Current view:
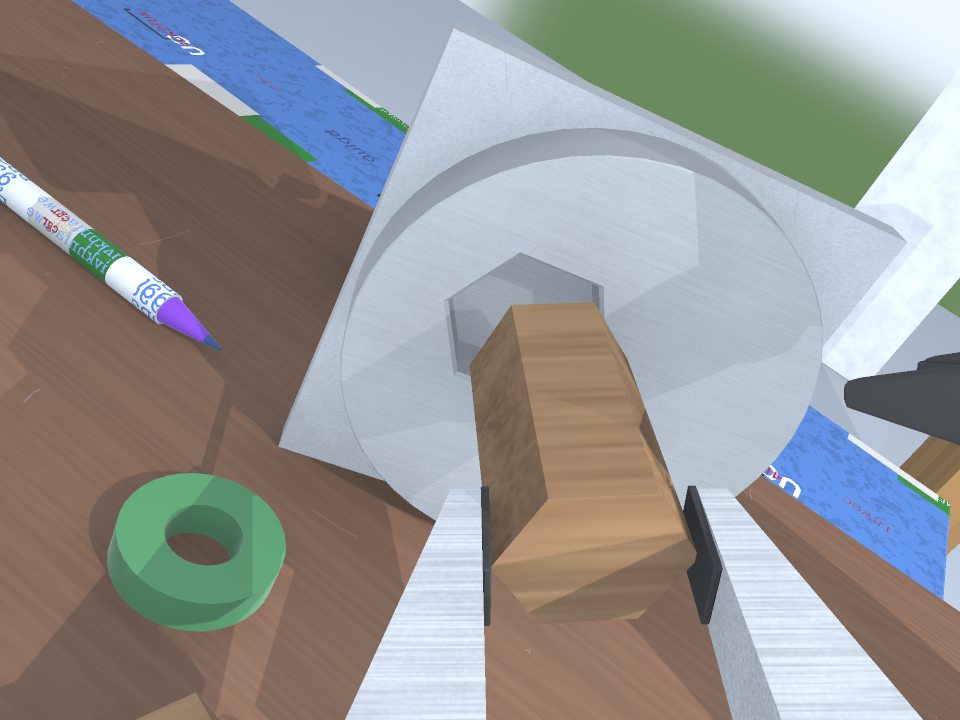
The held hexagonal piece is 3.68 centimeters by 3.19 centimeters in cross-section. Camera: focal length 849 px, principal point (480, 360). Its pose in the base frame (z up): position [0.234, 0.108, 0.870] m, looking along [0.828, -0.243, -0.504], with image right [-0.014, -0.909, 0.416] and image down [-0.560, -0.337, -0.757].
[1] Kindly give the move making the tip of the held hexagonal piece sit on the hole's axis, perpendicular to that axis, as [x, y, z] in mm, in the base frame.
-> [0.0, 5.2, -0.1]
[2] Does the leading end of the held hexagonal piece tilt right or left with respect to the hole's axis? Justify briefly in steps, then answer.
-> Leading end at (549, 362)
50 mm back along its center line: (586, 521)
If it were straight, that would be at (571, 517)
The difference has a component of 14.3 px right
At about 5.5 px/mm, that's 14.3 / 5.5 = 2.6 mm
Its rear end leans asin(2.6 / 50) = 3° that way, so its leading end points left
Answer: left
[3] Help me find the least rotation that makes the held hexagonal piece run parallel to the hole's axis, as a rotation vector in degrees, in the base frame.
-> [0, 0, -3]
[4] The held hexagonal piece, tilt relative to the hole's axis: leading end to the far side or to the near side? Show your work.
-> Leading end at (549, 362)
50 mm back along its center line: (586, 521)
If it were straight, that would be at (571, 517)
The difference has a component of 6.2 px to the far side
At about 3.94 px/mm, that's 6.2 / 3.94 = 1.6 mm
Its rear end leans asin(1.6 / 50) = 2° that way, so its leading end points to the near side
Answer: near side
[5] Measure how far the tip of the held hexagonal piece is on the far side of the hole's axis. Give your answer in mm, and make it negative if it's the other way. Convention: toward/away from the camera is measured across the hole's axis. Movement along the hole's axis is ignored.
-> 2.7
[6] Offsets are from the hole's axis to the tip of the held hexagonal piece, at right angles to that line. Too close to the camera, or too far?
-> Too far.
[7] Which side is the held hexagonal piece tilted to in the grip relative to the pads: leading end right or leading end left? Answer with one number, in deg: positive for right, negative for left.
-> -3
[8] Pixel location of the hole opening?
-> (526, 332)
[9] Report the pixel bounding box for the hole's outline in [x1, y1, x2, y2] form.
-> [449, 260, 600, 397]
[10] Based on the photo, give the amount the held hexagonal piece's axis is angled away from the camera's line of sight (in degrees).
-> 37°
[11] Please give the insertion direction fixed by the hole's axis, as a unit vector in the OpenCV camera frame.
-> [-0.01, -0.56, 0.83]
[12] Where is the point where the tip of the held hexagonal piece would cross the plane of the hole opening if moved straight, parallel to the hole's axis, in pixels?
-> (545, 339)
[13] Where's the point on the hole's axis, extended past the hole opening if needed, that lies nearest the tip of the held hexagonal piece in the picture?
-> (528, 355)
